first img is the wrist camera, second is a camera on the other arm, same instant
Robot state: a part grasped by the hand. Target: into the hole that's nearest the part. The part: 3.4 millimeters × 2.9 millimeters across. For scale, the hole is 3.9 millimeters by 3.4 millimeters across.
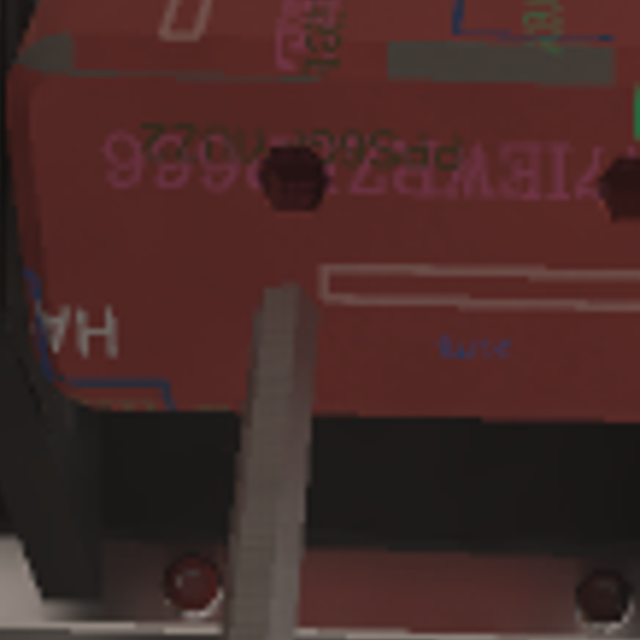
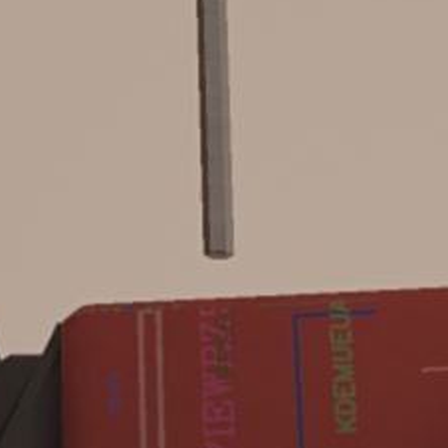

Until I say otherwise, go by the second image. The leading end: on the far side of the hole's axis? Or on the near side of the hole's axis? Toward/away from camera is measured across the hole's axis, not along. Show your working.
The second image: leading end at (218, 256), hole at (225, 332)
The first image: leading end at (287, 310), hole at (292, 180)
Let g be the gap along the axis, d the offset away from the second image's camera, and s the offset to the right in the second image
s ≈ -0.4 mm
In the second image it looks 8.4 mm out along the axis: 0.96 g - 0.29 d = 8.4
In the first image it looks 6.2 mm out along the axis: 0.37 g - 0.87 d - 0.32 s = 6.2
Solving: g = 7.6 mm, d = -3.7 mm
Answer: near side
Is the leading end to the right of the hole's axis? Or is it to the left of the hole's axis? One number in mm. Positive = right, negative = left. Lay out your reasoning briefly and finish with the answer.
Leading end at (218, 256), hole at (225, 332)
Gap along the axis ≈ 7.6 mm
Pushed straight in, it lands at (221, 323)
Its miss has a component of 3.7 px left
Scale that way ≈ 9.25 px/mm
Offset = 3.7 / 9.25 = 0.4 mm
Answer: -0.4
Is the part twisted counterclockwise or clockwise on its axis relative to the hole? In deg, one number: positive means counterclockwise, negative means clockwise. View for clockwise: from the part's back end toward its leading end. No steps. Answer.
+6
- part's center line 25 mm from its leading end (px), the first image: (261, 594)
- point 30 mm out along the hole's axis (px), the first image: (244, 442)
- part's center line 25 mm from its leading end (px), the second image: (212, 39)
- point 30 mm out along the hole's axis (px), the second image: (216, 89)
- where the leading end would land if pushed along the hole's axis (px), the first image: (297, 250)
